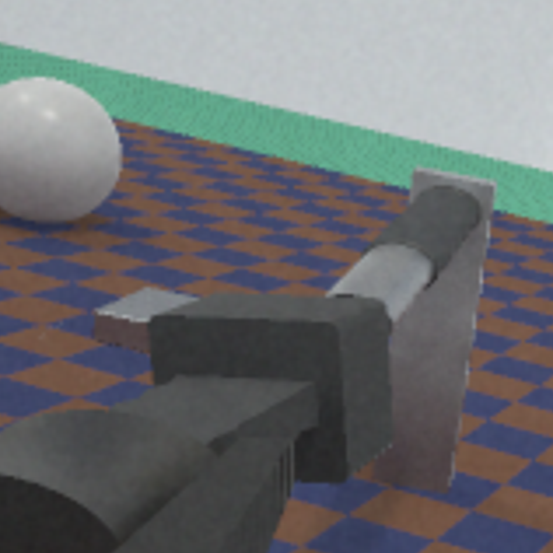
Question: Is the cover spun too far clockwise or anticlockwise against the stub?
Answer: anticlockwise

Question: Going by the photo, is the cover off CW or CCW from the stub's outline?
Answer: It's off 10.8° CCW.

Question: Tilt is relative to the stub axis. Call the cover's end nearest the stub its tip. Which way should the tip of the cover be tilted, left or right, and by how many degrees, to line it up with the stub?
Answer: Left, 10.3 degrees

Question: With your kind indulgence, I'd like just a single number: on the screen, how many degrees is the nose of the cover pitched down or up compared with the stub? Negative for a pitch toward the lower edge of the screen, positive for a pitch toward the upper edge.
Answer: -2.4°

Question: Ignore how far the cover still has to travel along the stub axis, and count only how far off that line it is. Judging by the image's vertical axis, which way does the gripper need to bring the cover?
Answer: Down

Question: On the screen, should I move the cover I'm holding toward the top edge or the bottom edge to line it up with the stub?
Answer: bottom

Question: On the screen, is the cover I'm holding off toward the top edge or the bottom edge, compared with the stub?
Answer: top
